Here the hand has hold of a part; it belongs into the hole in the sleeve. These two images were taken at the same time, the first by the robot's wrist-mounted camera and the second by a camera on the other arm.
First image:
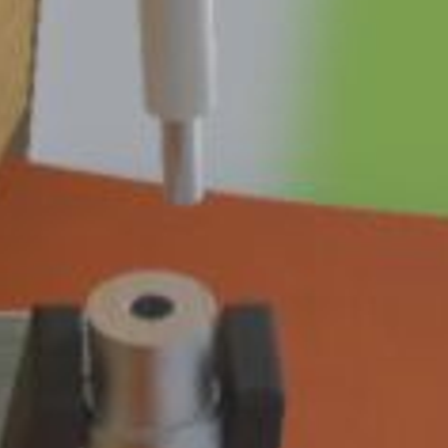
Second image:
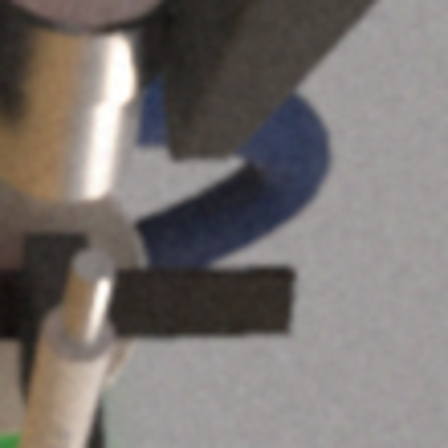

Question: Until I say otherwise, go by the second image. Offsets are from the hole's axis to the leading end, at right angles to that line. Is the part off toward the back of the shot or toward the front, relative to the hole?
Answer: Toward the front

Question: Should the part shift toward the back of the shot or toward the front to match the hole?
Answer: Toward the back

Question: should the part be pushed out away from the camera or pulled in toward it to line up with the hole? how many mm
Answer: pushed out away from the camera, 5 mm

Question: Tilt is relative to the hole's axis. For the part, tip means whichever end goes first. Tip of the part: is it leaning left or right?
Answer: Right.

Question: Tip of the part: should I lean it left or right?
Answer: Left.

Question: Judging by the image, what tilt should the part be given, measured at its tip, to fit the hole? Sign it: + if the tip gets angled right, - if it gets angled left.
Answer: -2°

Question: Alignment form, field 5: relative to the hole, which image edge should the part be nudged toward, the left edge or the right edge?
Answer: Left edge

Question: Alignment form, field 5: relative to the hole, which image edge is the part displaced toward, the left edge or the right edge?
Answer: Right edge
